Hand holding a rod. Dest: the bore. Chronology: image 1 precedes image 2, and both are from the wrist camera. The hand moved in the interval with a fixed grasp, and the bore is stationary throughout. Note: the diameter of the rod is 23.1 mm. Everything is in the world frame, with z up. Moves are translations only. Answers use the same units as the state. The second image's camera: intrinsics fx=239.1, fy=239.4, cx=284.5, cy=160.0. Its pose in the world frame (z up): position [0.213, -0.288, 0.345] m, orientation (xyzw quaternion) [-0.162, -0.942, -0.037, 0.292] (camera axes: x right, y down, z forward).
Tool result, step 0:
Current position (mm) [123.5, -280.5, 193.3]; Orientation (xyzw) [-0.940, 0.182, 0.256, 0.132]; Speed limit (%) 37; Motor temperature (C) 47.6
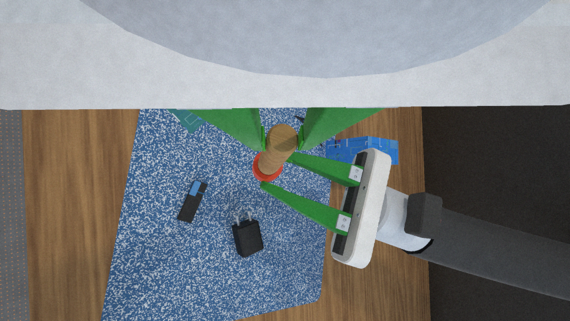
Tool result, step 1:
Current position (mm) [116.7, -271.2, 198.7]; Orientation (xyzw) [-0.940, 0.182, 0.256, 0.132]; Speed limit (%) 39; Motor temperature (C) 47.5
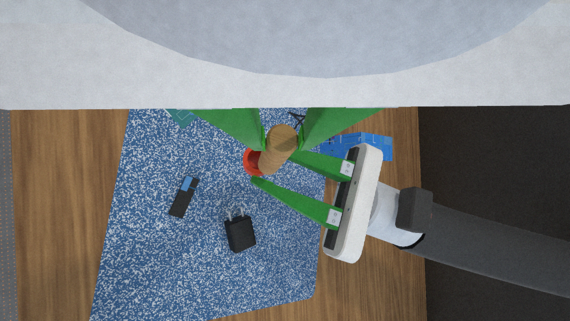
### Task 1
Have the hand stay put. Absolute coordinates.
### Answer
[116.7, -271.2, 198.7]
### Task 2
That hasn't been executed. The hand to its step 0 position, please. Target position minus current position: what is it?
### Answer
[6.8, -9.3, -5.4]
